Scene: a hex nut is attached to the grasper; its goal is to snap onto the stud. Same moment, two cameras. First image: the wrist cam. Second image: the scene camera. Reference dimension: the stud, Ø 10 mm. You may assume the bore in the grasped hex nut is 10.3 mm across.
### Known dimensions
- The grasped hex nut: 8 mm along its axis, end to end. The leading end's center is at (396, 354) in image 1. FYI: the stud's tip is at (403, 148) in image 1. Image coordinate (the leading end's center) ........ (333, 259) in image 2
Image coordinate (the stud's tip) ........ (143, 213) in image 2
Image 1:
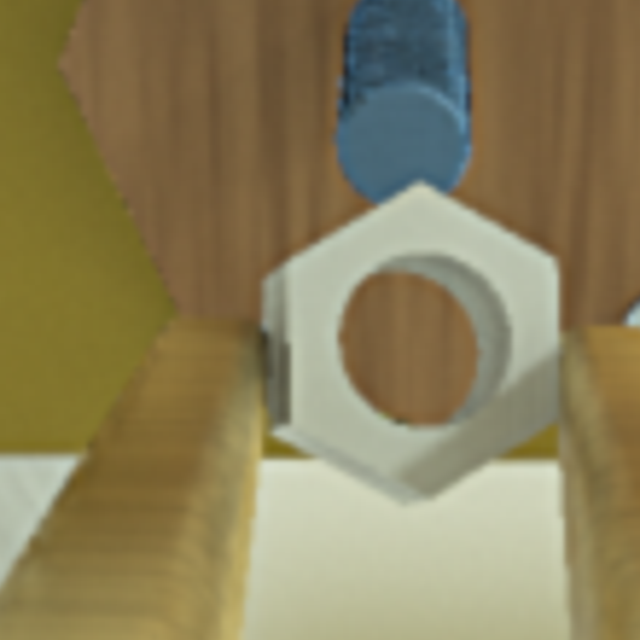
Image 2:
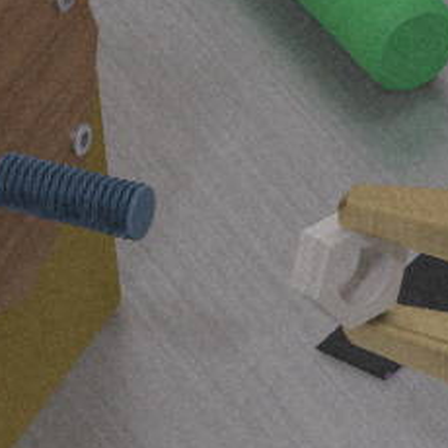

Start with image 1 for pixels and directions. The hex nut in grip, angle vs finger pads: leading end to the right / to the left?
left
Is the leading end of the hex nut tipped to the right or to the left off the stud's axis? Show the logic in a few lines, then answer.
Leading end at (396, 354)
10 mm back along its center line: (431, 337)
If it were straight, that would be at (393, 427)
The difference has a component of 34.3 px to the right
At about 17.38 px/mm, that's 34.3 / 17.38 = 2.0 mm
Its rear end leans asin(2.0 / 10) = 12° that way, so its leading end points to the left
Answer: left
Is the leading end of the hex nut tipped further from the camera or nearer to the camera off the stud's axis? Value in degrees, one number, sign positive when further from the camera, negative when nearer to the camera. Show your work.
Leading end at (396, 354)
10 mm back along its center line: (431, 337)
If it were straight, that would be at (393, 427)
The difference has a component of 79.1 px nearer to the camera
At about 15.65 px/mm, that's 79.1 / 15.65 = 5.1 mm
Its rear end leans asin(5.1 / 10) = 31° that way, so its leading end points further from the camera
Answer: 31
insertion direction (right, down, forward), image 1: [0.02, -0.44, 0.90]
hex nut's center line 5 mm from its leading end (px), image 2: (351, 269)
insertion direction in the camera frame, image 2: [-0.93, -0.24, 0.26]
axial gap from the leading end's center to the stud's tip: 34.5 mm
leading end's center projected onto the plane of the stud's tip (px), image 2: (143, 213)
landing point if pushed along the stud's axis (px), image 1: (403, 150)
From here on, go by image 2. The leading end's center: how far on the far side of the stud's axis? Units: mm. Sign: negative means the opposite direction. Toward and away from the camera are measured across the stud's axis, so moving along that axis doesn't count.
0.1
